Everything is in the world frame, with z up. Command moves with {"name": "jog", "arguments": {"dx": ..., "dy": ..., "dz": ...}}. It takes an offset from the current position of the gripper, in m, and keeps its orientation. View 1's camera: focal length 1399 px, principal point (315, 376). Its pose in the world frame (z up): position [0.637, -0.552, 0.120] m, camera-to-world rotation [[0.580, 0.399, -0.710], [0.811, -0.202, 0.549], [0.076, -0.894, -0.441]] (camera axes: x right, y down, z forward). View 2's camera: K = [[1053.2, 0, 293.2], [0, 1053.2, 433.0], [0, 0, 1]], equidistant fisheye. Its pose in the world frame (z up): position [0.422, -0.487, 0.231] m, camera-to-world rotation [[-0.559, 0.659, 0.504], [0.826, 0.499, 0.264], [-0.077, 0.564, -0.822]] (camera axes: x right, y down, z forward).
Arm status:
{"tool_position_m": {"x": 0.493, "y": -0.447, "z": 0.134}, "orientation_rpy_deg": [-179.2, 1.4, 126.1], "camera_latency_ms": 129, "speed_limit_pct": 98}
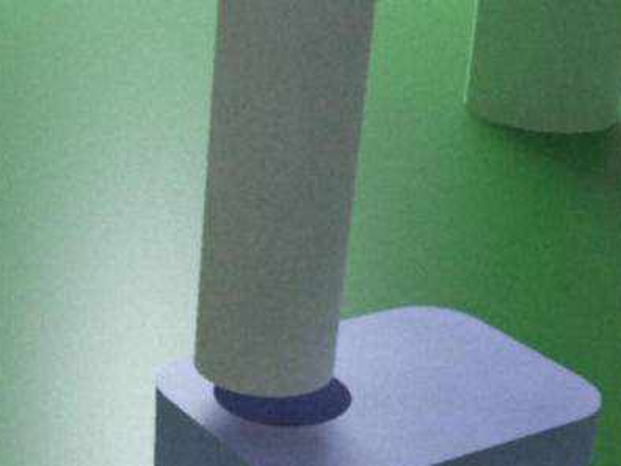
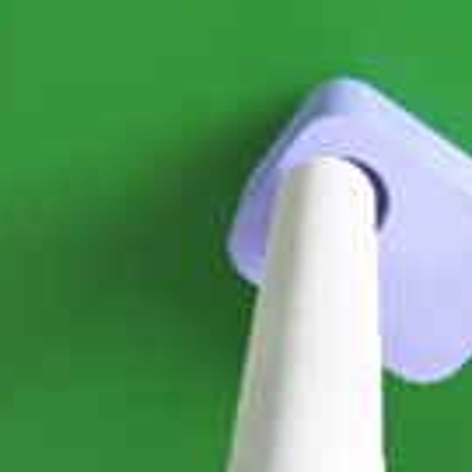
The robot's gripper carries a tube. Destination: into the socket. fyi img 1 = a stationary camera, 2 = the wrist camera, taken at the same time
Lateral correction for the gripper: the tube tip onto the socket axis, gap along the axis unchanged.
{"name": "jog", "arguments": {"dx": 0.000, "dy": 0.004, "dz": 0.000}}
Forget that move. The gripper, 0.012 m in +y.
{"name": "jog", "arguments": {"dx": 0.000, "dy": 0.012, "dz": 0.000}}
